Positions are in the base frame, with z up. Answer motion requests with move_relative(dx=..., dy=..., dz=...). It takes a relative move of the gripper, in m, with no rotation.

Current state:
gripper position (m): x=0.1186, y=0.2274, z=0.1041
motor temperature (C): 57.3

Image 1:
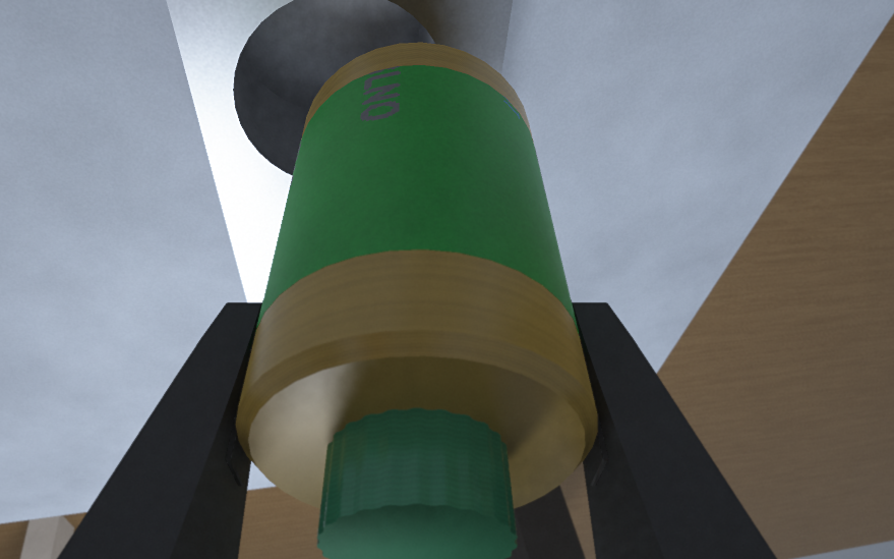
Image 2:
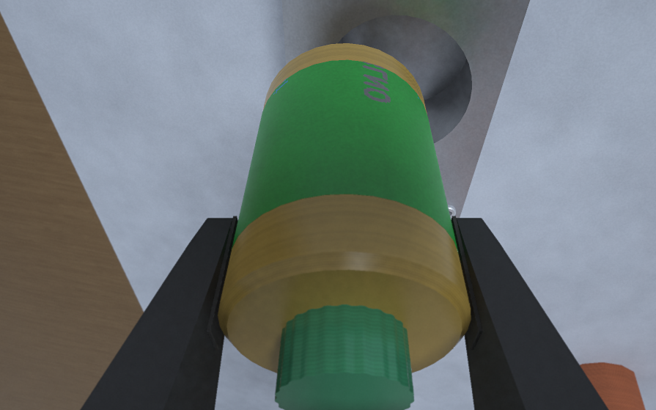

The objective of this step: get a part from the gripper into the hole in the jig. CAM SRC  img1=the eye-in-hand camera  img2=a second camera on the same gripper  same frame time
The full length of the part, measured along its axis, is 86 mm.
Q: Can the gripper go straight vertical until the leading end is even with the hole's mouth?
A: move_relative(dx=0.0000, dy=0.0000, dz=-0.0205)
